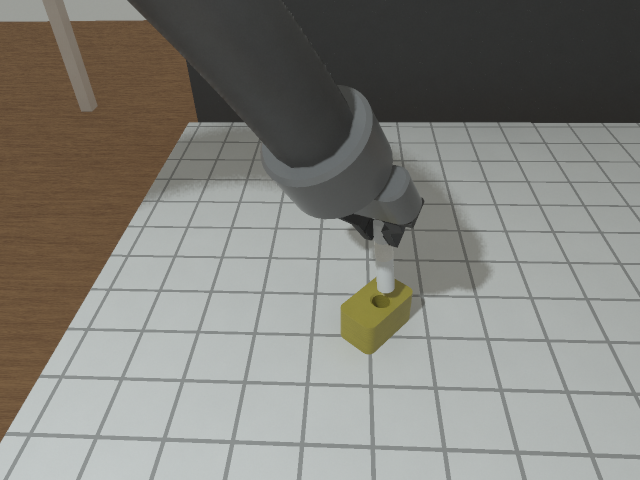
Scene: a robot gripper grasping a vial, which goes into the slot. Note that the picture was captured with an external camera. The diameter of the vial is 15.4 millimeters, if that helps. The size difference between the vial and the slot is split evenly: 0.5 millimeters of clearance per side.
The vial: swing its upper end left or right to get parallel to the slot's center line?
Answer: Right
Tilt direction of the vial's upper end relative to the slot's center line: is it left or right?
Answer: Left
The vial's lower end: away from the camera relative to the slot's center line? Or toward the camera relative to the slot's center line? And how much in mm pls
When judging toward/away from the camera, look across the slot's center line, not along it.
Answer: 3 mm away
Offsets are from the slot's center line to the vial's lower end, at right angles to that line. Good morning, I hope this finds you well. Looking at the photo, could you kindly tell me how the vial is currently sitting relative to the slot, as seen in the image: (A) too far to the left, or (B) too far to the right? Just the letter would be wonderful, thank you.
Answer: B
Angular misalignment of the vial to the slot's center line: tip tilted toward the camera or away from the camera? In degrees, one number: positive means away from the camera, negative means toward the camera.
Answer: -5
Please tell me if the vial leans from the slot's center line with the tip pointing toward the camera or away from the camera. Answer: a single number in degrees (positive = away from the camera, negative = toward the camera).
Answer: -5
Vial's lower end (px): (385, 288)
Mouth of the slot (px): (381, 300)
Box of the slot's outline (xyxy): [371, 293, 390, 306]
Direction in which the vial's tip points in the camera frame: [0.11, 0.83, 0.54]
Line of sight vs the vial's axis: 51 degrees
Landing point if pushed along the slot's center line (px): (385, 298)
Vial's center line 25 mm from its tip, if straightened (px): (387, 267)
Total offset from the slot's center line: 5 mm
